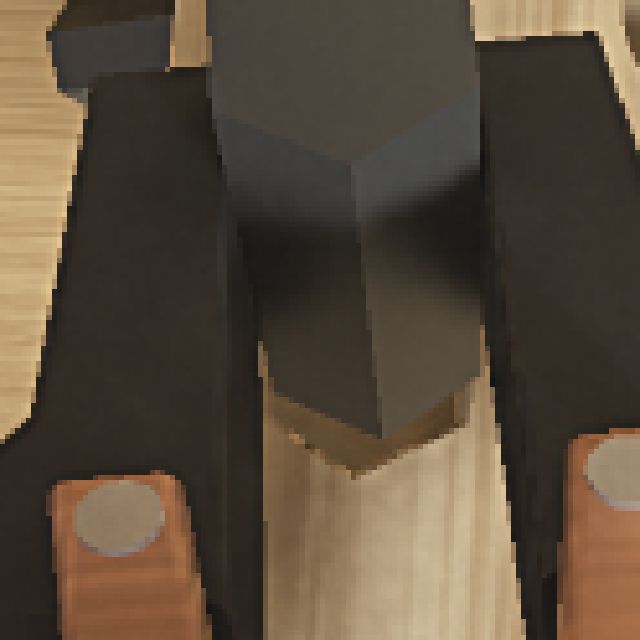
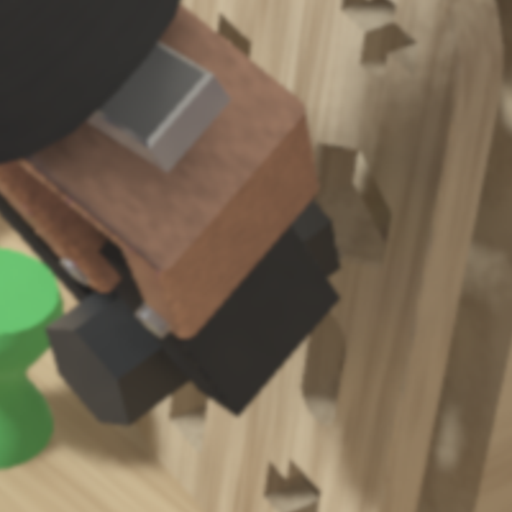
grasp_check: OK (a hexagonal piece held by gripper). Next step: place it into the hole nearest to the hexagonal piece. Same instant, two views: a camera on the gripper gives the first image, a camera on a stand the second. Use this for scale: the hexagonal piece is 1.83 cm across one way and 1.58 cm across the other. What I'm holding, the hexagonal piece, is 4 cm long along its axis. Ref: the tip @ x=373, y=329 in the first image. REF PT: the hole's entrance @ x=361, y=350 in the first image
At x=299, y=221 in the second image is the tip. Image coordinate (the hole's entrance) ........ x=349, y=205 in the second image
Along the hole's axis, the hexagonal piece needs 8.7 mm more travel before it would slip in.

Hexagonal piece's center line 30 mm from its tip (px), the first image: x=350, y=121
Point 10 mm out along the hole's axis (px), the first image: x=370, y=321
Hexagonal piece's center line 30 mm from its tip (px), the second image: x=141, y=337
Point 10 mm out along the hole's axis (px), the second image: x=293, y=227
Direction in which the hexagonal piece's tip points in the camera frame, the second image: [0.75, -0.55, 0.37]
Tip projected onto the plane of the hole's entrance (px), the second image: x=348, y=202
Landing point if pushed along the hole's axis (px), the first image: x=366, y=354
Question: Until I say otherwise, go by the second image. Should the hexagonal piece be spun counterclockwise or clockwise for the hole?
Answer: Clockwise
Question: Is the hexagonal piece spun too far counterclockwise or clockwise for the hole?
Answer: Counterclockwise
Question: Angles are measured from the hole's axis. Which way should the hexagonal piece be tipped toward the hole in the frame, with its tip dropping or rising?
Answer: dropping
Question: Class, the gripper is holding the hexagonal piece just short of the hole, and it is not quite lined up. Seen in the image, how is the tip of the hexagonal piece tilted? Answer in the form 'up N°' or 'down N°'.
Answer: up 14°
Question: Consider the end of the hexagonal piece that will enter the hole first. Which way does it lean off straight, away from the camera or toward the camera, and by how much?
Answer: Toward the camera, 4°
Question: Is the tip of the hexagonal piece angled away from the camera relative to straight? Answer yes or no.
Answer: no
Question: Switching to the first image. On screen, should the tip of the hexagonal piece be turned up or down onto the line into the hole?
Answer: up
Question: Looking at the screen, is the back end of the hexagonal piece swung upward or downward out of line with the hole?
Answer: upward
